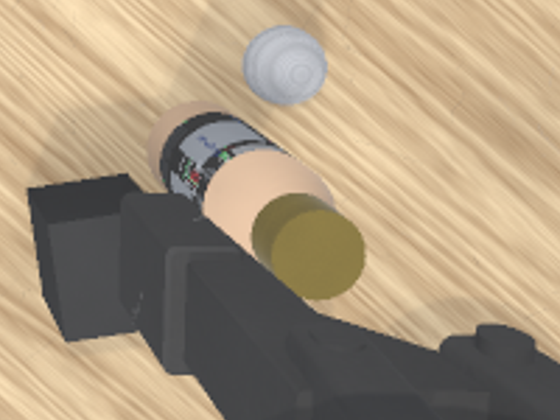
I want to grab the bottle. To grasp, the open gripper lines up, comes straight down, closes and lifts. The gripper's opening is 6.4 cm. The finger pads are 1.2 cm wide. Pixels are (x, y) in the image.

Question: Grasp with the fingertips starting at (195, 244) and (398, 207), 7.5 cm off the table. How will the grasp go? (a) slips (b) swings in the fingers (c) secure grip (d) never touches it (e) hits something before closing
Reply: c
